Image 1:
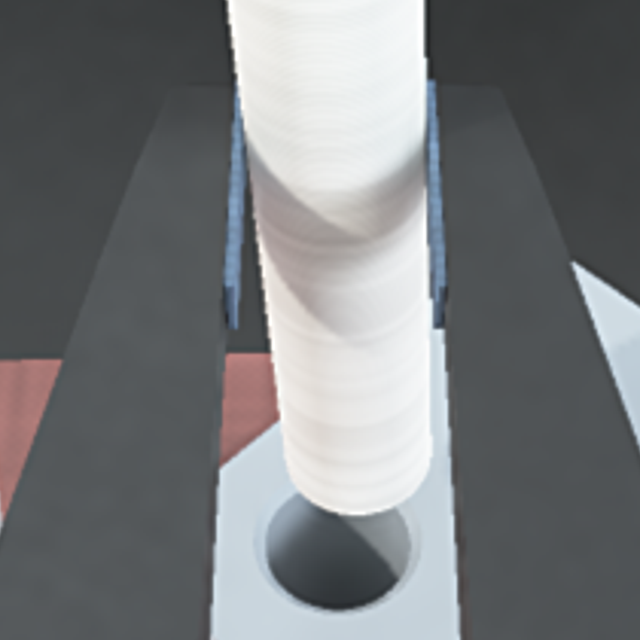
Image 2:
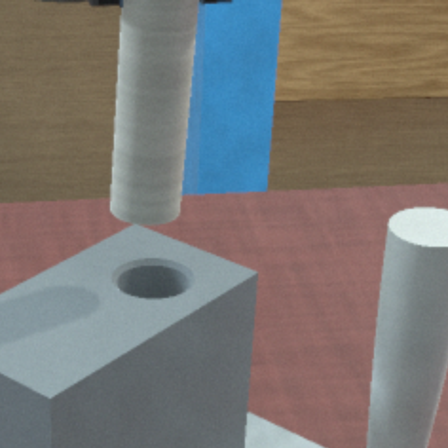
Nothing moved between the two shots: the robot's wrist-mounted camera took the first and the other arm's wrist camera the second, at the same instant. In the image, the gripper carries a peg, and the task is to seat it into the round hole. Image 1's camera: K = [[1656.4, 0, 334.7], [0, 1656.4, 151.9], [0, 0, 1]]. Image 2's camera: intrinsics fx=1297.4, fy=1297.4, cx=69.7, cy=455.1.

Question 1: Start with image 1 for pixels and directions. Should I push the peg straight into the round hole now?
Not yet. Swing the peg's top 3° to the right, pivoting on its tip. Shift the peg 2.4 mm to the left. Then guide it straight in.
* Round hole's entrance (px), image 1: (337, 538)
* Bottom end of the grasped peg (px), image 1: (358, 451)
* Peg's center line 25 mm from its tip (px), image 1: (348, 322)
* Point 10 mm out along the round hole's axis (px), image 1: (337, 495)
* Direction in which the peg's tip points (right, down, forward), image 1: [0.05, 0.70, 0.71]
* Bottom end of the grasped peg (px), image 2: (145, 209)
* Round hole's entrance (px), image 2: (153, 278)
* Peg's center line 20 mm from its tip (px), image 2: (150, 134)
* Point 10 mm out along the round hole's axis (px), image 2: (153, 243)
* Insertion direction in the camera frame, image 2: [0.02, 0.80, 0.60]
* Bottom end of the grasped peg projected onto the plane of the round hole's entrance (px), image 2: (143, 278)
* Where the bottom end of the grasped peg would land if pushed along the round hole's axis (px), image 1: (356, 538)
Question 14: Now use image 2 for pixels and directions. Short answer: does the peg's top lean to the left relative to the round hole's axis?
No
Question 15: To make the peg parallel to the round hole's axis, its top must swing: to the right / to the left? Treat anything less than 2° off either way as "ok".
Left
